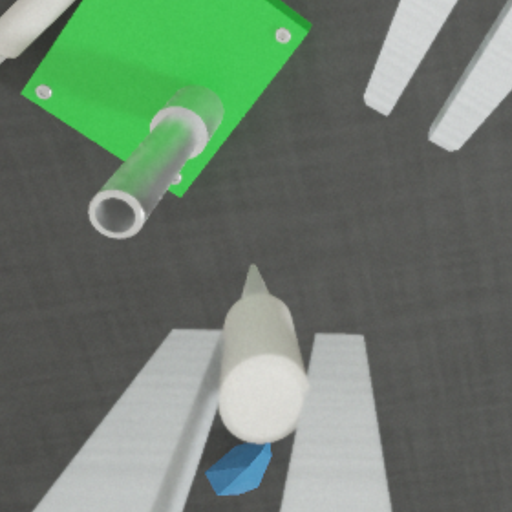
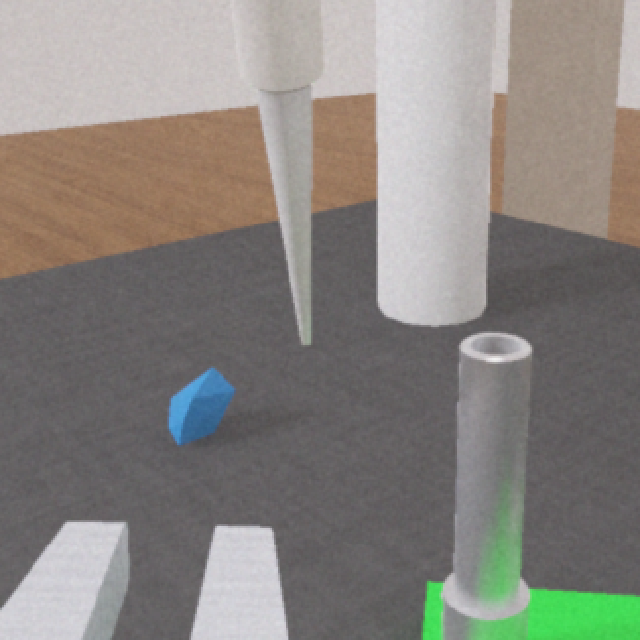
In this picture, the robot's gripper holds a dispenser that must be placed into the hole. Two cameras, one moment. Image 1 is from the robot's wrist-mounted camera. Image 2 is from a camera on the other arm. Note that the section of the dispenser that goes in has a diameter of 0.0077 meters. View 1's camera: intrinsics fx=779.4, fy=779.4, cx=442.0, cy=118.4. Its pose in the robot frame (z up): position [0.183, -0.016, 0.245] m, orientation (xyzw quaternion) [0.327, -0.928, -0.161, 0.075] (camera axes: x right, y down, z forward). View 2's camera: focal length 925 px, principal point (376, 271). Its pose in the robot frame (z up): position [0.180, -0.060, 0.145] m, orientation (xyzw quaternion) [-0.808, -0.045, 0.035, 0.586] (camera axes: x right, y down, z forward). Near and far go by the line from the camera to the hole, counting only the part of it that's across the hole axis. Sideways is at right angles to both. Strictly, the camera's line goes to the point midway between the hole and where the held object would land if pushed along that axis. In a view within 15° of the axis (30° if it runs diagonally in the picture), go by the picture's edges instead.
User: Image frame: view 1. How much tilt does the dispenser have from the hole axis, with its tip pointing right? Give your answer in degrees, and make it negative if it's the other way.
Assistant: -1
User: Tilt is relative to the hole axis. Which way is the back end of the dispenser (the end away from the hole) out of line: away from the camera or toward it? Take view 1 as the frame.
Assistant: Toward it
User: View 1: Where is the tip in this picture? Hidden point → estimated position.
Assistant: (253, 267)
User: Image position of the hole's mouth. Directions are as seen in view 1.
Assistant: (115, 215)
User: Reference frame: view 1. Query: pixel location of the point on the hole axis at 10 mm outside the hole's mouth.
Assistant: (98, 236)
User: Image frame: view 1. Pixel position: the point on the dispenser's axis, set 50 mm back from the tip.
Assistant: (258, 324)
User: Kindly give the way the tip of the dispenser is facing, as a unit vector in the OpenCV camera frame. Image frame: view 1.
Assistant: [-0.25, -0.01, 0.97]
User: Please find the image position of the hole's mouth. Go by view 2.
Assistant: (495, 345)
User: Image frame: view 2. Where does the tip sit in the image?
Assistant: (306, 341)
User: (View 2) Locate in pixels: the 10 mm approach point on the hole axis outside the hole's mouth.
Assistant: (497, 291)
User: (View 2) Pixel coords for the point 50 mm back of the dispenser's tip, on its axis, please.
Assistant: (283, 77)
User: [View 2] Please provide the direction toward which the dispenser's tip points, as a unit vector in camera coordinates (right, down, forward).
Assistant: [0.01, 0.75, 0.66]
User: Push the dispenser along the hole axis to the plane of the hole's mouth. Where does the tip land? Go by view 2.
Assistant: (307, 360)
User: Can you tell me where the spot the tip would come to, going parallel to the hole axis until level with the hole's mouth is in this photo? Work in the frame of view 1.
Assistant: (255, 259)
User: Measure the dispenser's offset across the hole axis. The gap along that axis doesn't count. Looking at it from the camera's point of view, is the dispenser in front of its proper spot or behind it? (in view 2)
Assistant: front
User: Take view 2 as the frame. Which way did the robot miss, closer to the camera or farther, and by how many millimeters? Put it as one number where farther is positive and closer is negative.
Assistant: -7.5 mm
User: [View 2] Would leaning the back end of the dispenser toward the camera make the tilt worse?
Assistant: Yes
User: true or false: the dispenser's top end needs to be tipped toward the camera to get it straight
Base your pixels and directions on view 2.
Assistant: false
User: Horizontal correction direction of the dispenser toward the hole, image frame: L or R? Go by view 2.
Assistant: R
